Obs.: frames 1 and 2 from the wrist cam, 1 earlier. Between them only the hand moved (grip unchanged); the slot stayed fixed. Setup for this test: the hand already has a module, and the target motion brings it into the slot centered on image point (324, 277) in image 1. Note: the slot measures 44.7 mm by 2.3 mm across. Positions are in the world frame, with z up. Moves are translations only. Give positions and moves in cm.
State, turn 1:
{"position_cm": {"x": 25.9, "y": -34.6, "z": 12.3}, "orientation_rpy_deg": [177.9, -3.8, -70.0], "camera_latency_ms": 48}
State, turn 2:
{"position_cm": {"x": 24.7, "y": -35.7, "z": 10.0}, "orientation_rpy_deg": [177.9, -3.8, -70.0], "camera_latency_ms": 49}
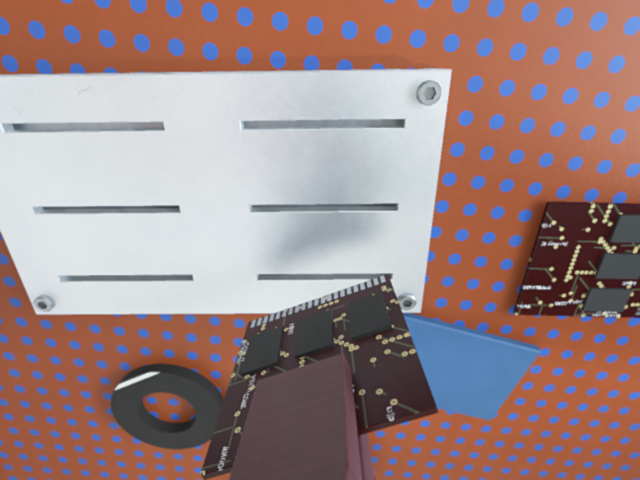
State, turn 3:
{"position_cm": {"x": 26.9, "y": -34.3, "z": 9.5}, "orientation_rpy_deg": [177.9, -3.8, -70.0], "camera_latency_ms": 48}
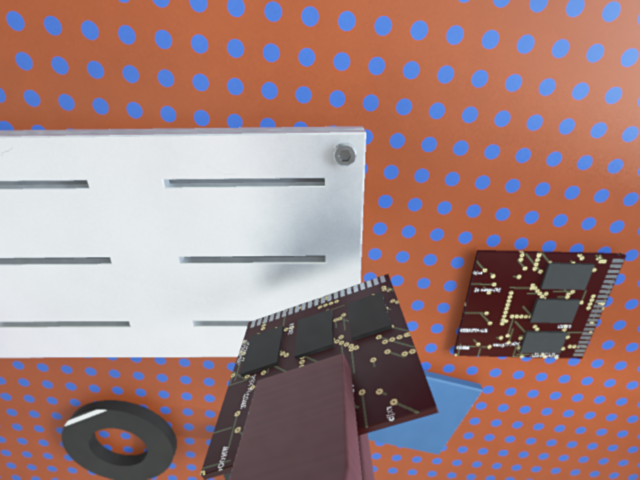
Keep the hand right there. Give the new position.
{"x": 26.9, "y": -34.3, "z": 9.5}

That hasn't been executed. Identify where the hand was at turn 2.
{"x": 24.7, "y": -35.7, "z": 10.0}
